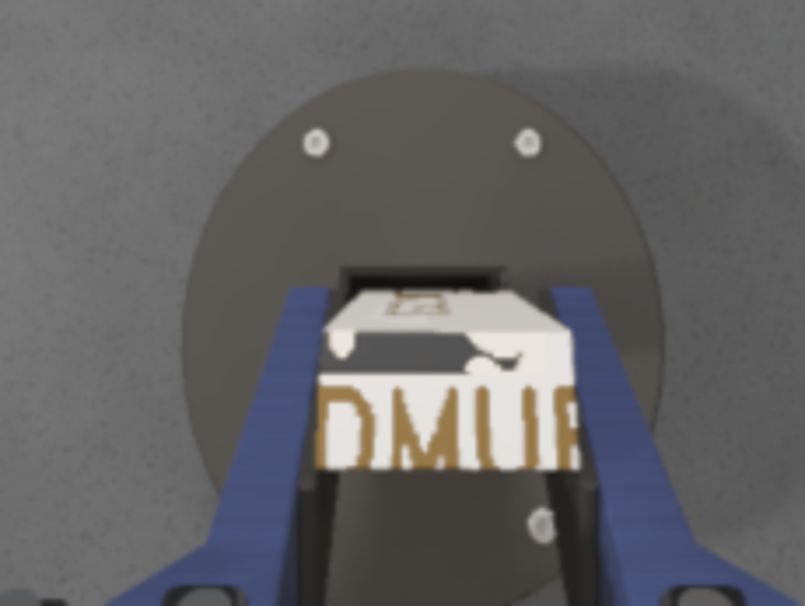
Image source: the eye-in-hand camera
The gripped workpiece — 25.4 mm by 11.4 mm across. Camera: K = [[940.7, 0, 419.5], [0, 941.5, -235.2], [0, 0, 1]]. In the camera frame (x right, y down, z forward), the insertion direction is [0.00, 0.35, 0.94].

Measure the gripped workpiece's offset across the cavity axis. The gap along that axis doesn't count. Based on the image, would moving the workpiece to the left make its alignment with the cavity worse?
No

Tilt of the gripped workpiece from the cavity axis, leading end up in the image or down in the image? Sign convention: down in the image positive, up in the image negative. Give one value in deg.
6

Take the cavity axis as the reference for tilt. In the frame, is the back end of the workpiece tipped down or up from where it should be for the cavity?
up

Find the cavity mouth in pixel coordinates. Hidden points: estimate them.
[423, 320]

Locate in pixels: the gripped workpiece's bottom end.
[436, 329]

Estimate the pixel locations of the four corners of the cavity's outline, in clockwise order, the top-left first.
[347, 276], [500, 276], [502, 365], [345, 365]

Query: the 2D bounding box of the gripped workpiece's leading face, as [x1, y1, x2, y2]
[361, 291, 512, 369]

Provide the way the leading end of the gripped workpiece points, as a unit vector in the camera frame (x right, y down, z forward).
[0.00, 0.45, 0.89]

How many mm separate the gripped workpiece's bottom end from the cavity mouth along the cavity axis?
Unclear when looking along the axis: roughly 0 to 20 mm. A side view would help.

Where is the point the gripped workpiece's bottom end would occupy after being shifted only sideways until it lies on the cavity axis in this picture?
[423, 332]

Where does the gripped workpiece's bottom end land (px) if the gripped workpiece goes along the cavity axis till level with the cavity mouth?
[435, 317]

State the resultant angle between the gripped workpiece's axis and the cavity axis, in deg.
6°
